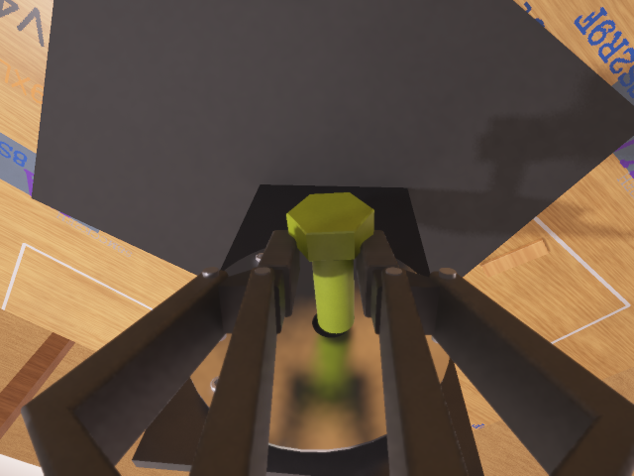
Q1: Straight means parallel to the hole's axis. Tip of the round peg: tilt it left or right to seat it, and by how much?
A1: Left by 3°

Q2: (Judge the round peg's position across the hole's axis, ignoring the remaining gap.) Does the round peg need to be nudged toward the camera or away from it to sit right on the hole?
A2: Away from it

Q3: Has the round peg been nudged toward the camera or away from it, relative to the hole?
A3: Toward it

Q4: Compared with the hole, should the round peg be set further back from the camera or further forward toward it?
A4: Further back

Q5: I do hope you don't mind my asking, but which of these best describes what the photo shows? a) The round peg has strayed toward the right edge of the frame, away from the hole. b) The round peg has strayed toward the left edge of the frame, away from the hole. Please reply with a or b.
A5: a

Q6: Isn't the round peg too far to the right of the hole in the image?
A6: Yes
